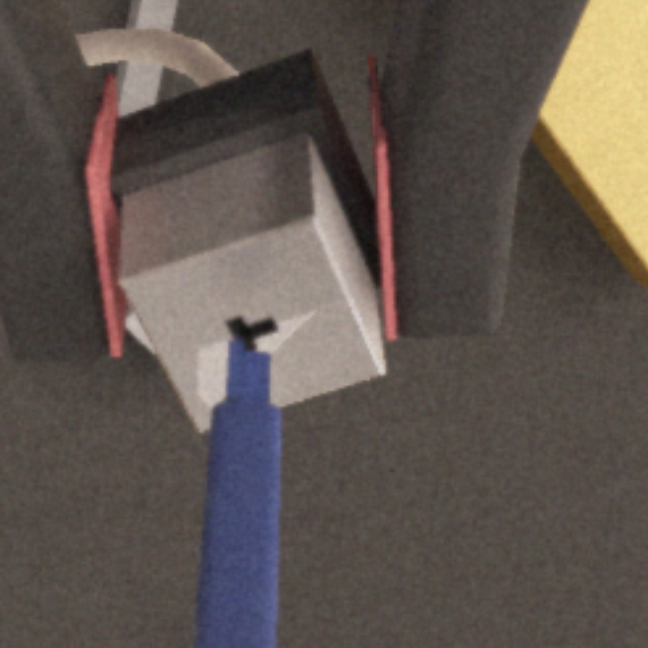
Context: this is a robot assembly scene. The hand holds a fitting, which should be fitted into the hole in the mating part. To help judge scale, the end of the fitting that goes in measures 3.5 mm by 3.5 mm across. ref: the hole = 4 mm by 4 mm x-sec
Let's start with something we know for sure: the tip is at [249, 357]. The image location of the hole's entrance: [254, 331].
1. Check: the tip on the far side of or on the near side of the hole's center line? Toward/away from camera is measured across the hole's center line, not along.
near side
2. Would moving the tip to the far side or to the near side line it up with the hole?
far side
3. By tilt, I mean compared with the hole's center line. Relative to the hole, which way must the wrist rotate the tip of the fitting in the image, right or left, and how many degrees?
Left, 3 degrees
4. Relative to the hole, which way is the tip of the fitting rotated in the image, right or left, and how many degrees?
Right, 3 degrees
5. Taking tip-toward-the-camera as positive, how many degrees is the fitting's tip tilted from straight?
-3 degrees
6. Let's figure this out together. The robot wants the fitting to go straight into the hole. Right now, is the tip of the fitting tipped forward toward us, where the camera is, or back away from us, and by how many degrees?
Back away from us, 3 degrees.
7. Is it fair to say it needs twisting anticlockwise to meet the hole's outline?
Yes
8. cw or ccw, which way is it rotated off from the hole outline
cw
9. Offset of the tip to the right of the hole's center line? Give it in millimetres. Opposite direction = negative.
0
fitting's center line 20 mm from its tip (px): [242, 507]
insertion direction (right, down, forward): [-0.01, -0.59, 0.81]
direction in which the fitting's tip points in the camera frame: [0.04, -0.54, 0.84]
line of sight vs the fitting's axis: 34°
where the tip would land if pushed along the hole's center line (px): [248, 316]
